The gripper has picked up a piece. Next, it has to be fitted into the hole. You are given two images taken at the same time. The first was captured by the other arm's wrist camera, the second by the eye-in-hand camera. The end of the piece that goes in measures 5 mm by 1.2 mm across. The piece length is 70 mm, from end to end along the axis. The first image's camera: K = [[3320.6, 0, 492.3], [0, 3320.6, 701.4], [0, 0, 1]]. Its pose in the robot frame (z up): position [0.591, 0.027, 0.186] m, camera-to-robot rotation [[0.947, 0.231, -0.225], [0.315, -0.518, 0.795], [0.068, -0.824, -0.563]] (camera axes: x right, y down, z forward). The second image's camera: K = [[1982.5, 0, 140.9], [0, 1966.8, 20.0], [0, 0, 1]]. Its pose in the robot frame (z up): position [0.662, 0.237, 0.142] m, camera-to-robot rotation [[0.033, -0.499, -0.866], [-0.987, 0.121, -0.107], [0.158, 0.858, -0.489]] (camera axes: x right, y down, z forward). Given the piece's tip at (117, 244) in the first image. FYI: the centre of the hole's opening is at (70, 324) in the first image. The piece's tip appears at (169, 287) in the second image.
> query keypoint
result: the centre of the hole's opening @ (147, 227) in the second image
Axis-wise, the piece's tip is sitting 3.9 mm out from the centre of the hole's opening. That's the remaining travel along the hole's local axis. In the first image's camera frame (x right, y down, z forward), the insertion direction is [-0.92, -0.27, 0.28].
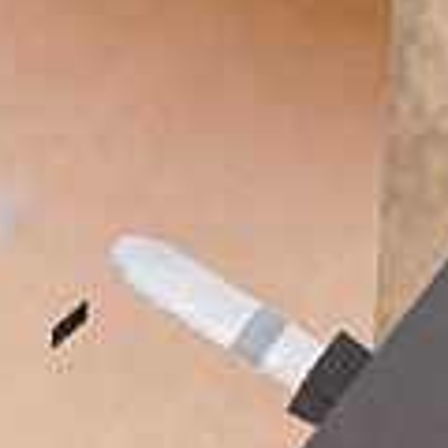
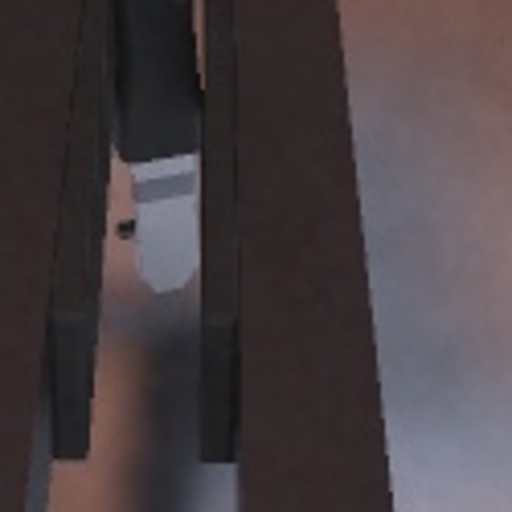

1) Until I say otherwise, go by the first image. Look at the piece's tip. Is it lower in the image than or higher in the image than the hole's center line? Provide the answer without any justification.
Higher
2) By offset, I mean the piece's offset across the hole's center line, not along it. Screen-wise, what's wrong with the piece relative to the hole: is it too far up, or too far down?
It's too far up on the screen.
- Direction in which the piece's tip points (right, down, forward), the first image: [-0.84, -0.54, -0.03]
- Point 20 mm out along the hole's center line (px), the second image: (175, 122)
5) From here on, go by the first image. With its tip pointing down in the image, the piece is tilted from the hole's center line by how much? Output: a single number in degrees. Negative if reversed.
-18
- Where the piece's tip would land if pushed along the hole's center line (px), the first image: (68, 232)
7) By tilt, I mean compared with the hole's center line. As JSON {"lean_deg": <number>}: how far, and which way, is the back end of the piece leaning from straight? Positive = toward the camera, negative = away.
{"lean_deg": -17}
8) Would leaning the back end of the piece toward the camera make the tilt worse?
No
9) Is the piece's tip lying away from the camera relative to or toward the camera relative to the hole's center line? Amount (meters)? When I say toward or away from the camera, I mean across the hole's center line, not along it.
0.0039 m toward
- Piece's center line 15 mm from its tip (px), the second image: (161, 152)
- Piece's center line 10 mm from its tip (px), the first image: (238, 322)
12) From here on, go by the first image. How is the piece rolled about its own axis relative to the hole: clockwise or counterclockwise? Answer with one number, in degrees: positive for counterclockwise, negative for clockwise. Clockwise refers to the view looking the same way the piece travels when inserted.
4
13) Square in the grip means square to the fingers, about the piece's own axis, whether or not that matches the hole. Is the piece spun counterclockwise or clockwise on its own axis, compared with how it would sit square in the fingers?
Counterclockwise
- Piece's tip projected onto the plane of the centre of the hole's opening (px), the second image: (164, 304)
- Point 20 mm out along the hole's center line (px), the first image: (324, 392)
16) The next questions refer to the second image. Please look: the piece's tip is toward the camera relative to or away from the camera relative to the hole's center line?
Toward
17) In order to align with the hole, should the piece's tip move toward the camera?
No
